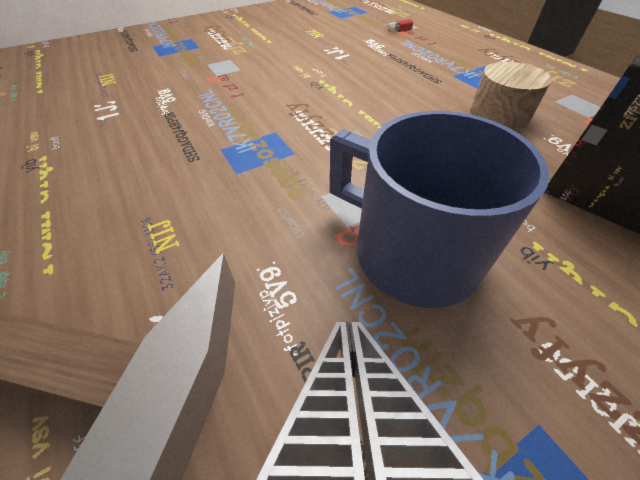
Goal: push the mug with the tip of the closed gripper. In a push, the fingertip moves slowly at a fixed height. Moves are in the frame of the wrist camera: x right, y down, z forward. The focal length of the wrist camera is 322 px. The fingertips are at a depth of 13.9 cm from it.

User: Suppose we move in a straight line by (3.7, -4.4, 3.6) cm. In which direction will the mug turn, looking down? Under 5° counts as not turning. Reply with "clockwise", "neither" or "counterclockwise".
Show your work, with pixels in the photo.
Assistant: The push goes from (348, 333) to (410, 234).
In the photo, it goes mostly up.
The center of mass is at (421, 214).
The push's line passes through the center of mass.
Pushing up, through the center of mass, slides it with almost no turn.
Answer: neither
